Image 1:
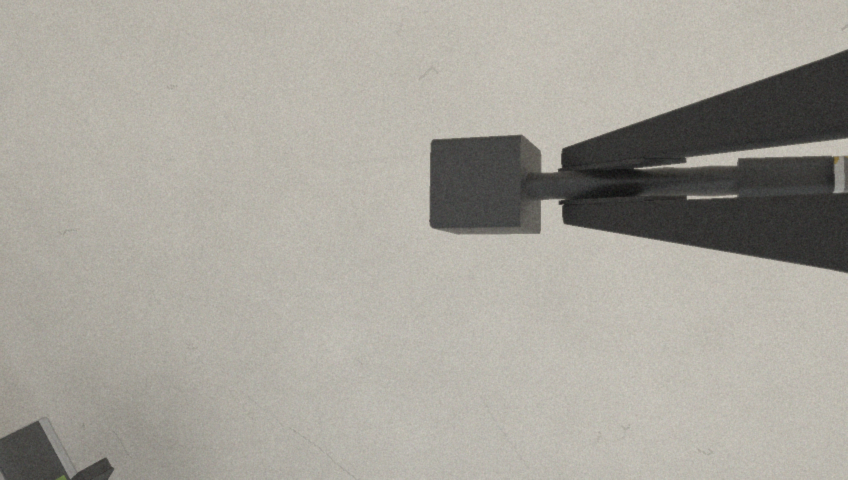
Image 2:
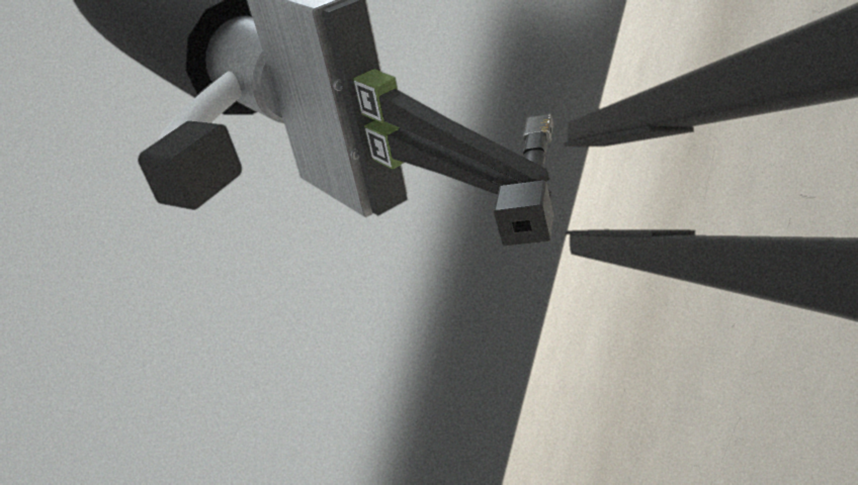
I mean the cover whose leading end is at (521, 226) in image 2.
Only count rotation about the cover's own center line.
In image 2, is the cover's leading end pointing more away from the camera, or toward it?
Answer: toward

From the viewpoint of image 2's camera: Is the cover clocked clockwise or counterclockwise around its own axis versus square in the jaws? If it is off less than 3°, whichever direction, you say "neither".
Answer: counterclockwise
